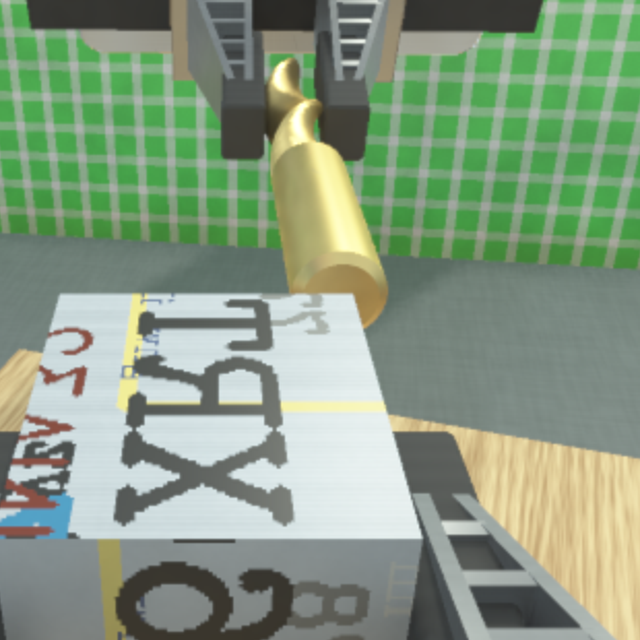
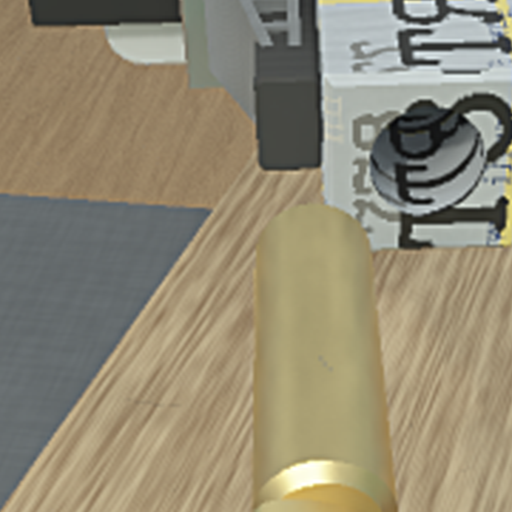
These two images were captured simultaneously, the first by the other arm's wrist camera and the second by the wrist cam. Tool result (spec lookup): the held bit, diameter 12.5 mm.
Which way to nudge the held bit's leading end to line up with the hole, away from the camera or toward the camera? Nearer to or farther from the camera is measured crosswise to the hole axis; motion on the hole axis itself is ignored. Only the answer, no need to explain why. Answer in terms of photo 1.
toward
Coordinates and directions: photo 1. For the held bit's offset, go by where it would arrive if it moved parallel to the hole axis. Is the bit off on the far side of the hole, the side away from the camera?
Yes
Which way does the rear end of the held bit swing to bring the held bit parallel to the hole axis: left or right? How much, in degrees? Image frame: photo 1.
0°
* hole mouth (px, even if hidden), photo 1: [235, 373]
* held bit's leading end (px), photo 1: [340, 299]
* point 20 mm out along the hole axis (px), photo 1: [231, 288]
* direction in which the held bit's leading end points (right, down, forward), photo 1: [0.00, 0.51, -0.86]
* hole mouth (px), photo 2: [427, 162]
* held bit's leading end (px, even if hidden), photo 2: [313, 249]
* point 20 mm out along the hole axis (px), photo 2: [443, 254]
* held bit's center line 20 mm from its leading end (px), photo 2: [318, 361]
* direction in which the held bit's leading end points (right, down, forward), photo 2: [-0.02, -0.71, 0.70]
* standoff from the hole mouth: 18 mm
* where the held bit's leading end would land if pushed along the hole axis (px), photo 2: [309, 168]
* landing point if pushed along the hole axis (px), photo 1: [360, 375]
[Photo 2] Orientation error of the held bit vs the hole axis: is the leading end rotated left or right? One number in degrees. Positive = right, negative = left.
0
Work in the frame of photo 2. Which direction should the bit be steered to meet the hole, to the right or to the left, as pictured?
It should be steered to the right.
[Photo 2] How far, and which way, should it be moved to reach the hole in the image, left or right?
14 mm right
